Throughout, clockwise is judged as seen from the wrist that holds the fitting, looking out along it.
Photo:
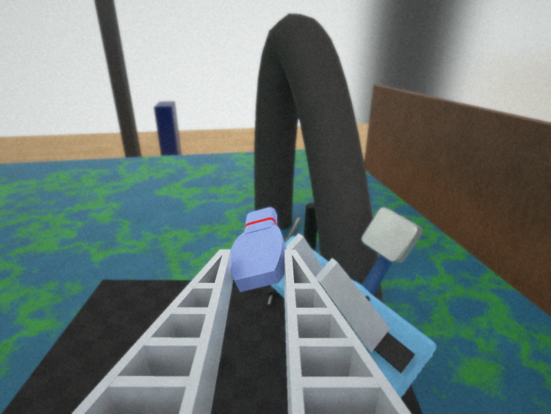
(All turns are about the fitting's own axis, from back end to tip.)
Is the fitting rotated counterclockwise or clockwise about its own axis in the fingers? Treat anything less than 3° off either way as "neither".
counterclockwise
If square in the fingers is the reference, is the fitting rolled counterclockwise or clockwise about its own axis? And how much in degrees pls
counterclockwise, 17°
